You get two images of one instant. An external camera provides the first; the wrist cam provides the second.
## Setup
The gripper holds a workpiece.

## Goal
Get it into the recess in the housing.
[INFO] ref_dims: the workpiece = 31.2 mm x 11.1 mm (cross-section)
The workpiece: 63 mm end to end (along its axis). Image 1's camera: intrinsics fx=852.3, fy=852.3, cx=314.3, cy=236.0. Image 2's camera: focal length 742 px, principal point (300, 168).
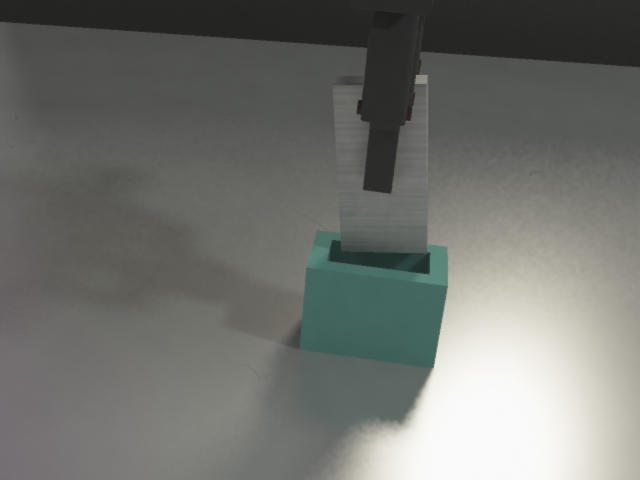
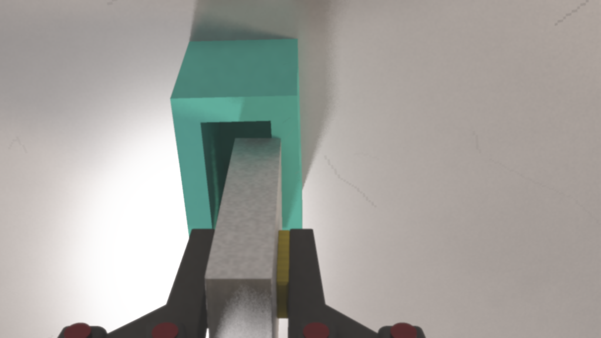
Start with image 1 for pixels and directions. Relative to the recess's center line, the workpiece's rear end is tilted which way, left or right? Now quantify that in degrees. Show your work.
Tip at (385, 245)
20 mm back along its center line: (383, 196)
If it were straight, that would be at (391, 196)
The difference has a component of 7.6 px left
At about 2.79 px/mm, that's 7.6 / 2.79 = 2.7 mm
Its rear end leans asin(2.7 / 20) = 8° that way, so its tip points right
Final answer: 8 deg left
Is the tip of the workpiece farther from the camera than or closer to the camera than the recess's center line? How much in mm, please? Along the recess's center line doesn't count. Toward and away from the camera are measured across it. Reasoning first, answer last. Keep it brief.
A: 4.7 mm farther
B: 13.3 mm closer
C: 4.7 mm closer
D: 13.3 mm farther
Image 1: tip at (385, 245), recess at (379, 256)
Image 2: tip at (259, 195), recess at (240, 186)
Let g be the gap along the axis, d the offset away from image 1's camera, and s the offset to the right in image 1
s ≈ 1.5 mm
In image 1 it looks 4.2 mm out along the axis: 0.88 g + 0.47 d = 4.2
In image 2 it looks 4.9 mm across the axis (right is positive): 0.98 d + 0.18 s = 4.9
Solving: g = 2.2 mm, d = 4.7 mm
Final answer: A
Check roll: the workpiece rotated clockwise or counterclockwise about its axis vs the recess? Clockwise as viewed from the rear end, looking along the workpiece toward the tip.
Clockwise
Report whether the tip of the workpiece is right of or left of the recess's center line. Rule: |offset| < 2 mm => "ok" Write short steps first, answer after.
Tip at (385, 245), recess at (379, 256)
Gap along the axis ≈ 2.3 mm
Pushed straight in, it lands at (384, 251)
Its miss has a component of 4.2 px right
Scale that way ≈ 2.72 px/mm
Offset = 4.2 / 2.72 = 1.5 mm
Final answer: ok
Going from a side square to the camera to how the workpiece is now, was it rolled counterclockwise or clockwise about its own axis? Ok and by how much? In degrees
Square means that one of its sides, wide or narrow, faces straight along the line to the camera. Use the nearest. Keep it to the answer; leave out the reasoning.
6 deg clockwise
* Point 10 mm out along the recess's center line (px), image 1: (382, 232)
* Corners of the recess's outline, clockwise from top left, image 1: (332, 239), (430, 252), (429, 274), (326, 261)
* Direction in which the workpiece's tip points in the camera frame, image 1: [0.06, 0.90, 0.44]
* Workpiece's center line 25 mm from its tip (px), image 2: (253, 245)
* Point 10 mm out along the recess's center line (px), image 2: (238, 208)
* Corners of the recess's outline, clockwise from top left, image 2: (200, 122), (270, 120), (277, 243), (213, 245)
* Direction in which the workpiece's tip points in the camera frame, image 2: [0.00, -0.41, 0.91]
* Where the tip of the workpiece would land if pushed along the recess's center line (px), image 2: (259, 190)
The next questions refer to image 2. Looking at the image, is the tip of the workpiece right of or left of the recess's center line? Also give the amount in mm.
4.9 mm right
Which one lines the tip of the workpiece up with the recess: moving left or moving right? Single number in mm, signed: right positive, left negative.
-4.9
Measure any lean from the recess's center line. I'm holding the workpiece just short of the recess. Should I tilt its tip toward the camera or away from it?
Toward the camera.
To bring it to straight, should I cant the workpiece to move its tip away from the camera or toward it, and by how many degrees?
Tip toward the camera, 8°
